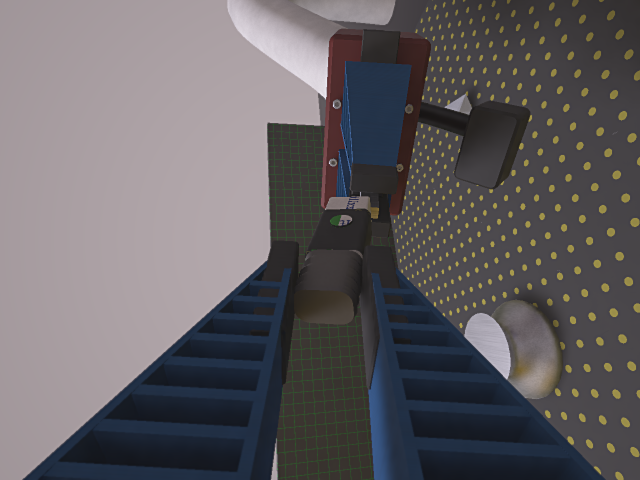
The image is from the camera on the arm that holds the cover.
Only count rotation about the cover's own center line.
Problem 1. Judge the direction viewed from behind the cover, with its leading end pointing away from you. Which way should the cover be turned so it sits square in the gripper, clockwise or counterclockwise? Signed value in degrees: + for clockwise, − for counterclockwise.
10

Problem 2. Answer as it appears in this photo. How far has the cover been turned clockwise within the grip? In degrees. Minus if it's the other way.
-10

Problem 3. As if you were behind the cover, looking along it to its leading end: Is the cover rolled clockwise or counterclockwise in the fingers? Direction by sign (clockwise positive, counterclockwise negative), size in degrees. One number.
-10

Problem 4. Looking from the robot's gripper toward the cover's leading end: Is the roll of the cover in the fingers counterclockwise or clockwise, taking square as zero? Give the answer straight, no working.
counterclockwise
